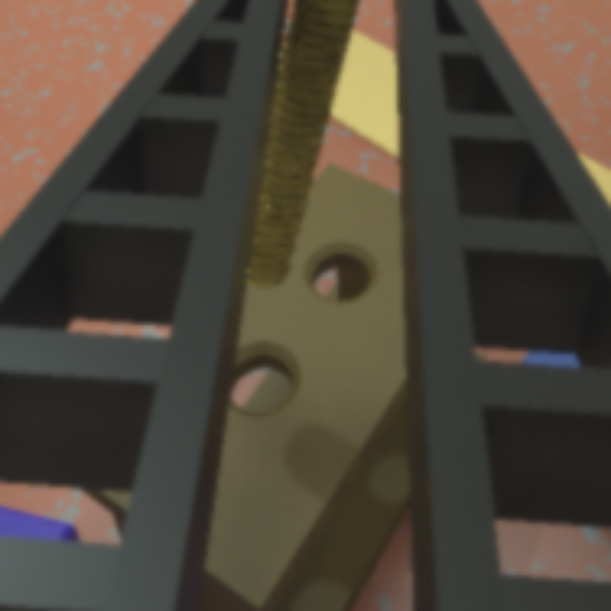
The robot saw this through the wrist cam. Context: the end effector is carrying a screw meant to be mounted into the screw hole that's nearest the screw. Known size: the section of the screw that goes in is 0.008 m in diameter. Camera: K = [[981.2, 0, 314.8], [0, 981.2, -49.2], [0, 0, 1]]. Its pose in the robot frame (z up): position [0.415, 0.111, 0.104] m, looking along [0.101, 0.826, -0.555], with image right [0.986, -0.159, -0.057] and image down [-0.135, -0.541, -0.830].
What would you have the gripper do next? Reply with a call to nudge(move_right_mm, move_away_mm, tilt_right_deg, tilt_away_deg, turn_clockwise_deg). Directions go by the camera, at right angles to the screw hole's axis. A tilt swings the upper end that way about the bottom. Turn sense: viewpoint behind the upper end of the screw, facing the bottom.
nudge(-2.2, -1.4, -17, -7, 0)
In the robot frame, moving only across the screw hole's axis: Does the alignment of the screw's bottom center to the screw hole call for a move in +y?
No
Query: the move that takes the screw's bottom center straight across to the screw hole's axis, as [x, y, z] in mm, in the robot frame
[-2.1, -1.4, 0.0]
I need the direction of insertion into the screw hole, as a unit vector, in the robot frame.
[0.00, 0.00, -1.00]
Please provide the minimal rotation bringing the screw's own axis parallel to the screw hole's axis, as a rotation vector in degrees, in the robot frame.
[7, -17, 0]
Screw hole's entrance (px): x=260, y=377
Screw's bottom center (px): x=260, y=268
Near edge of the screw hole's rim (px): x=264, y=407
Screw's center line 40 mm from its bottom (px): x=324, y=12
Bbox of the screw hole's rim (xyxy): [228, 349, 292, 407]
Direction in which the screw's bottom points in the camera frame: [-0.21, 0.89, 0.39]
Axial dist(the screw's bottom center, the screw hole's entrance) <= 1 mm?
No
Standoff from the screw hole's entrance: 0.023 m
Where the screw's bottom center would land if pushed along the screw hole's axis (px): x=273, y=366
